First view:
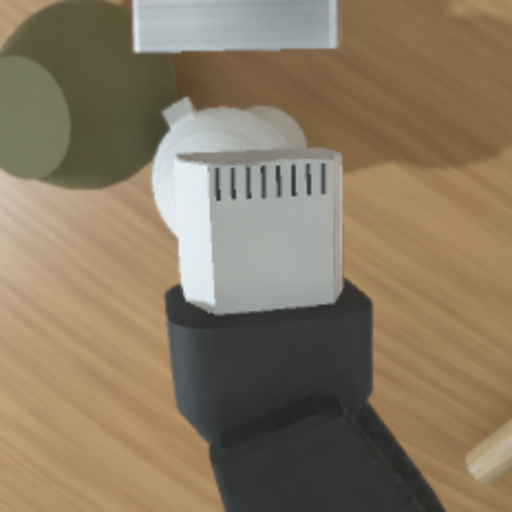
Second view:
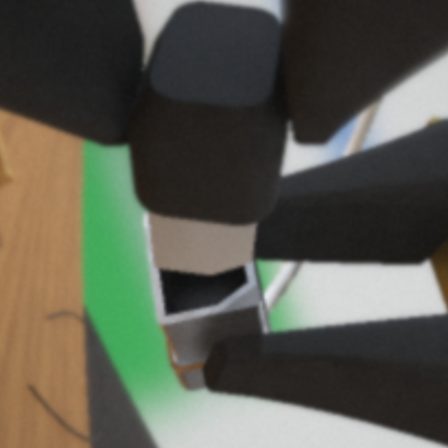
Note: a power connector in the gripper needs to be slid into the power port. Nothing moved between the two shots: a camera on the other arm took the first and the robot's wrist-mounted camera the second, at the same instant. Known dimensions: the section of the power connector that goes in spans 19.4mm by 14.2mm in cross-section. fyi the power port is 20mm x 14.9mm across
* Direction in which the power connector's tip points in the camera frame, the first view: [-0.02, -1.00, -0.06]
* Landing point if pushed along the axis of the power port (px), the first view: (255, 45)
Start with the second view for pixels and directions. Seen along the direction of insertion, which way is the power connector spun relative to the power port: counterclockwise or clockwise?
It's spun clockwise.
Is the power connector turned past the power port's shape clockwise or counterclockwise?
clockwise
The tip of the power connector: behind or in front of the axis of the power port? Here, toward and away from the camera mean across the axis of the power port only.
In front
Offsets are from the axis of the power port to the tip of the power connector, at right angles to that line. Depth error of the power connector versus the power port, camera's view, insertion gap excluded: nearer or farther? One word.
nearer
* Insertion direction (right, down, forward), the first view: [-0.01, -0.98, -0.19]
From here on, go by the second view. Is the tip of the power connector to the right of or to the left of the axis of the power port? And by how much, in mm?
3.2 mm right
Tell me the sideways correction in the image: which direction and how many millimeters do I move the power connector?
Left, 3.2 mm
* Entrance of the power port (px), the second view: (199, 256)
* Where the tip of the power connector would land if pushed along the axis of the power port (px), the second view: (219, 260)
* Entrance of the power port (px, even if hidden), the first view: (244, 44)
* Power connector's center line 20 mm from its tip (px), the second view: (214, 135)
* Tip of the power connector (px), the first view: (259, 155)
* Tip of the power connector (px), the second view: (210, 220)
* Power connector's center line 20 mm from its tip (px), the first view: (265, 316)
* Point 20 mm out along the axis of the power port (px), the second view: (181, 188)
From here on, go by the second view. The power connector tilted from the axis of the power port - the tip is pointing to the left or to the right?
Left
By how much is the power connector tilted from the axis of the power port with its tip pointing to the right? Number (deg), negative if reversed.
-7.8
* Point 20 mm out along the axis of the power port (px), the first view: (250, 204)
